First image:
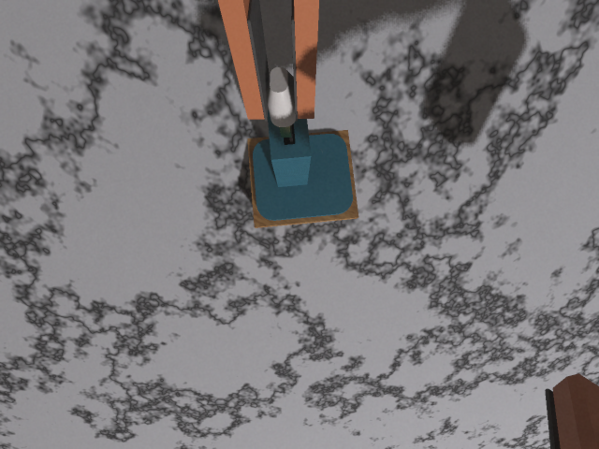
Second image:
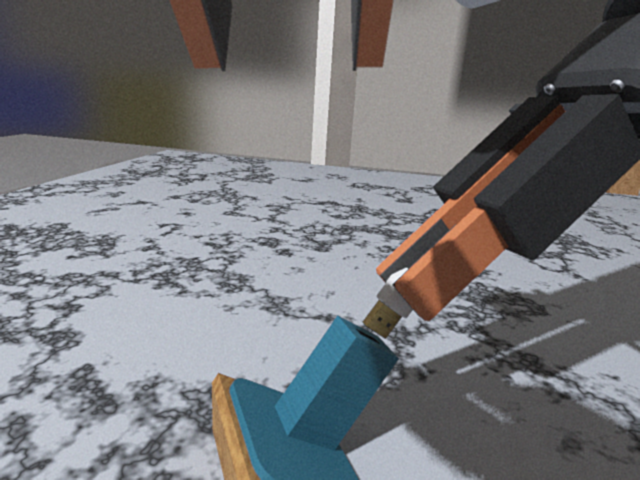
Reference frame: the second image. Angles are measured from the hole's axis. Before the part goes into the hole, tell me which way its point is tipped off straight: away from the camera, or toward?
Toward

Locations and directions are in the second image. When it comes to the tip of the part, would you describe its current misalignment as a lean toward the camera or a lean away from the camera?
Toward

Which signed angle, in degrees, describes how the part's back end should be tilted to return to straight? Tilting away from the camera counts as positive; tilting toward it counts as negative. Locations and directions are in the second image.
-5°

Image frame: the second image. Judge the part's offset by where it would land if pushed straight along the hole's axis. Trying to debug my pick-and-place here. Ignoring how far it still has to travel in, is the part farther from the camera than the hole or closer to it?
Farther

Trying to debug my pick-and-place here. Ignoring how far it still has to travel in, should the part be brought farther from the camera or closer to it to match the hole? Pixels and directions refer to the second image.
Closer

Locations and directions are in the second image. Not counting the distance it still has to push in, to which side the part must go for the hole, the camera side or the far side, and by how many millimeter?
To the camera side, 1 mm.
